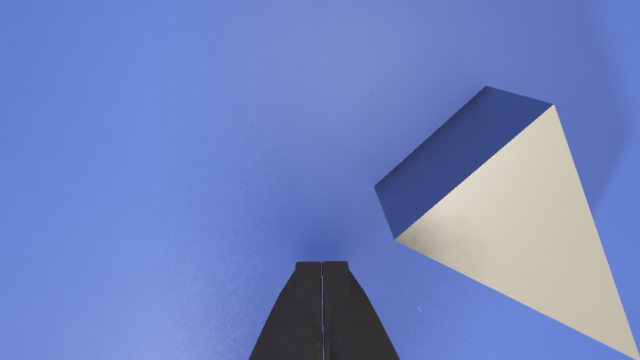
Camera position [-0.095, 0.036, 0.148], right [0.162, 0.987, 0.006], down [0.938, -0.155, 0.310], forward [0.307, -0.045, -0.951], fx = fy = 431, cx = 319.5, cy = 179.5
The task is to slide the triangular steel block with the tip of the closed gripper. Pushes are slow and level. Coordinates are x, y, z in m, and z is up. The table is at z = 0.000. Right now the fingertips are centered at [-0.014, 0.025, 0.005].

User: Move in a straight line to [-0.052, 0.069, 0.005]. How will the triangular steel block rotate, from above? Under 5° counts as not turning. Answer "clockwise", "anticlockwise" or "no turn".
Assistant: clockwise
